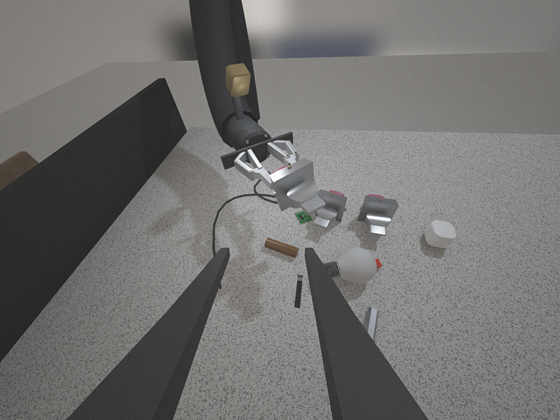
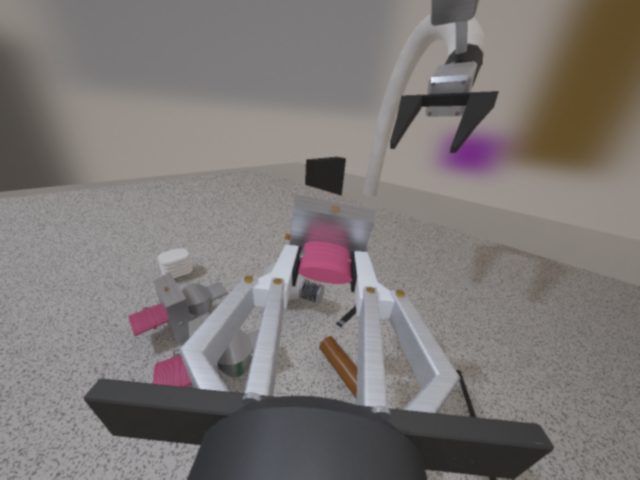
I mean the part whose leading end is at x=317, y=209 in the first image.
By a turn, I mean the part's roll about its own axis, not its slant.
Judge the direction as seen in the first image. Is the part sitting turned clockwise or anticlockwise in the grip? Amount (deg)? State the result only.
Anticlockwise, 6°

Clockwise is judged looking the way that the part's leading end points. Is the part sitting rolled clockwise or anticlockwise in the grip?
Clockwise

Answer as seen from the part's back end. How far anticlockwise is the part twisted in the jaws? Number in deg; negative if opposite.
-6

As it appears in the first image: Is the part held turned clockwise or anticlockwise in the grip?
Anticlockwise
